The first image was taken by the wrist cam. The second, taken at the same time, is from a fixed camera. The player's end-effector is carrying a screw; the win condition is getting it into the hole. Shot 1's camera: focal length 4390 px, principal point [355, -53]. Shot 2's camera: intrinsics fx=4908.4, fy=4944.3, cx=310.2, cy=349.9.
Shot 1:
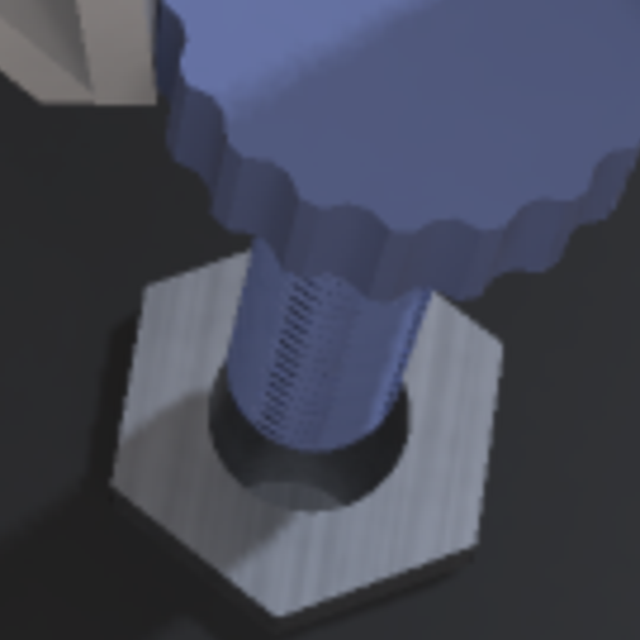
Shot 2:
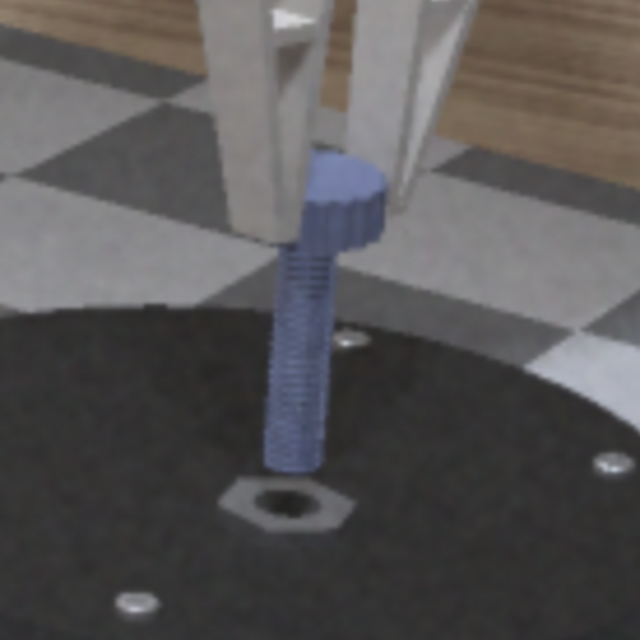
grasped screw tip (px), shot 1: [312, 370]
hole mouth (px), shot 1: [309, 414]
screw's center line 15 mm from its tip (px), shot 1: [362, 201]
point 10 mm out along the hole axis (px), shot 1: [327, 311]
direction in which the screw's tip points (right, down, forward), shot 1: [-0.11, 0.43, 0.90]
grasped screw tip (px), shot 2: [292, 462]
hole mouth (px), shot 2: [287, 503]
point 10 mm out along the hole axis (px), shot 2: [296, 410]
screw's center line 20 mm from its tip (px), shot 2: [306, 276]
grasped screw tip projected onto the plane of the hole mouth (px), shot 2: [288, 503]
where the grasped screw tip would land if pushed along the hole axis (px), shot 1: [305, 414]
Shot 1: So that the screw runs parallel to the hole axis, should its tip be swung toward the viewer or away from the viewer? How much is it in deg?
0°
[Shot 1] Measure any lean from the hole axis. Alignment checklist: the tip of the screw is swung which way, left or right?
left
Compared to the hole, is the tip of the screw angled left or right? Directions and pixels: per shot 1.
Left.
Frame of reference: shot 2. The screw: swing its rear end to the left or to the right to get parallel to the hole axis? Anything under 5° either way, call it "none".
none
